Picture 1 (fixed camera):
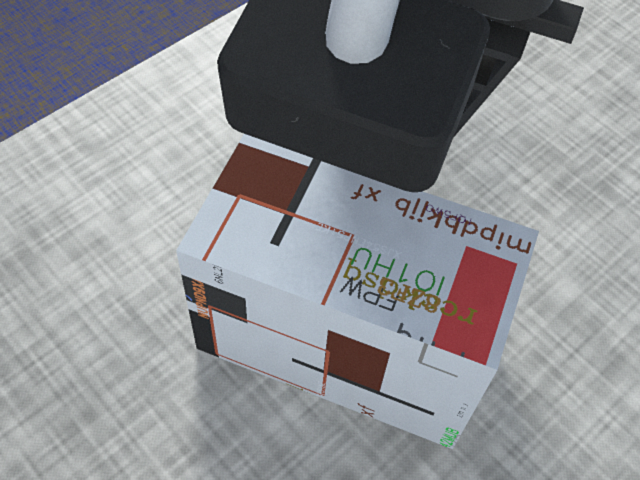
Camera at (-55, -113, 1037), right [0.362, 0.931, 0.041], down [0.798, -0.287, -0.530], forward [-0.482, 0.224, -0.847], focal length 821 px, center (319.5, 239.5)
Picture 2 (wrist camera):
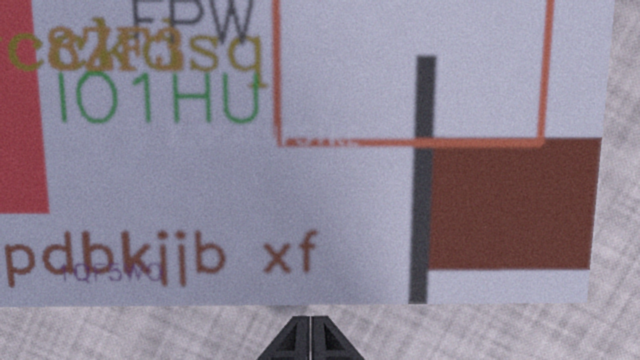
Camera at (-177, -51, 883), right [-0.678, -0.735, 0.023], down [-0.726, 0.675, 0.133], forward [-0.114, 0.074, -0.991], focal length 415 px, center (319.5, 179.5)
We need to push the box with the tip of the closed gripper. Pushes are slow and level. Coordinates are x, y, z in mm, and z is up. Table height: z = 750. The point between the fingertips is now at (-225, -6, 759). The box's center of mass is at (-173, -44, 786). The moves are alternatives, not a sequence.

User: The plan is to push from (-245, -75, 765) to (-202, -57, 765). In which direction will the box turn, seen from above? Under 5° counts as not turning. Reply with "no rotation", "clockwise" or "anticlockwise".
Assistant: no rotation

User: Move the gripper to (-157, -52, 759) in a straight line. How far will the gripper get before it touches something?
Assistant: About 27 mm

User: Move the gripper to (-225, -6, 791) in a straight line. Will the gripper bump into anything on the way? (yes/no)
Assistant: no

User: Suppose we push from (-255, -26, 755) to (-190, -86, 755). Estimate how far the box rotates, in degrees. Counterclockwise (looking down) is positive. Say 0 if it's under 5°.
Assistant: 45

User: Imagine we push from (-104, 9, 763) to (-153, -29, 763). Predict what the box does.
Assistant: It slides along with almost no turn.

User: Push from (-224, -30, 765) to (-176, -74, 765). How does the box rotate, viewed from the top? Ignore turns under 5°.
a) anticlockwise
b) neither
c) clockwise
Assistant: a
